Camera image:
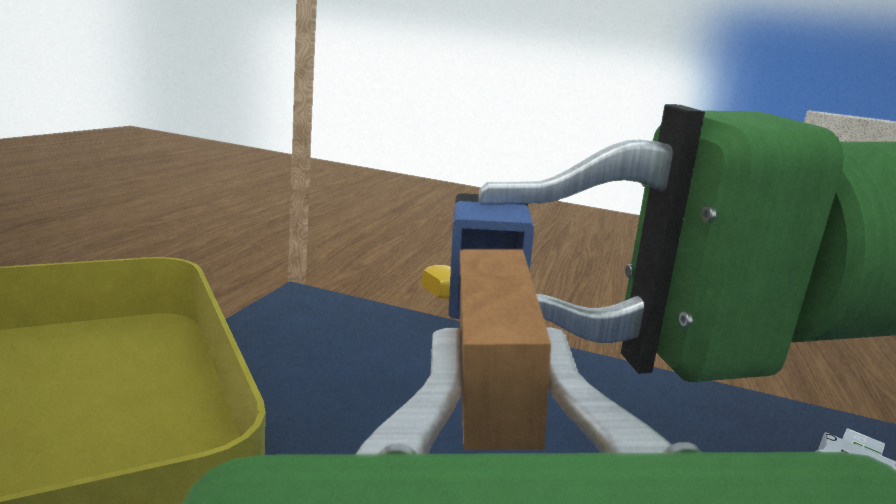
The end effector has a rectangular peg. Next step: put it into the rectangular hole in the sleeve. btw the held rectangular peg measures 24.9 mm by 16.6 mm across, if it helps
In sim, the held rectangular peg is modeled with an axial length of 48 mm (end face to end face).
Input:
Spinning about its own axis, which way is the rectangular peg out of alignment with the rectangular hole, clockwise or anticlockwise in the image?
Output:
It's out anticlockwise.
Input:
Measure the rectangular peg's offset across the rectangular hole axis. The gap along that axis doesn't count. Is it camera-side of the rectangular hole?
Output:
No.
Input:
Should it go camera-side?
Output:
Yes.
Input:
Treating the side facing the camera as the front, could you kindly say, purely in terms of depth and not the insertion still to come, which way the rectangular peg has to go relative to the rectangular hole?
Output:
Toward the front
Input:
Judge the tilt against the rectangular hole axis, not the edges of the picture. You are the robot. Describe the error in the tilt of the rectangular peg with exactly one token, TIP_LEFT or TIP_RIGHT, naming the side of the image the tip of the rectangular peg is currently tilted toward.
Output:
TIP_LEFT
